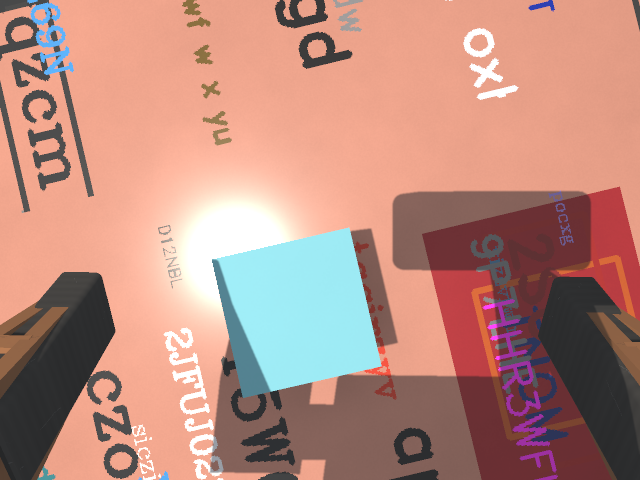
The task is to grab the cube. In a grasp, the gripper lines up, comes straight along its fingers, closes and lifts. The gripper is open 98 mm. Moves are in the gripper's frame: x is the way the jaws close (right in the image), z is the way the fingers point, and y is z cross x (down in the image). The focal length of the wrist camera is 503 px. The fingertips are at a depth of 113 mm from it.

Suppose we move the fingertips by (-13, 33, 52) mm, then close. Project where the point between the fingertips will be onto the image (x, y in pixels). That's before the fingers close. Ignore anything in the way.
(288, 293)

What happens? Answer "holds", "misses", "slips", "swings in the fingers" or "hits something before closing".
holds
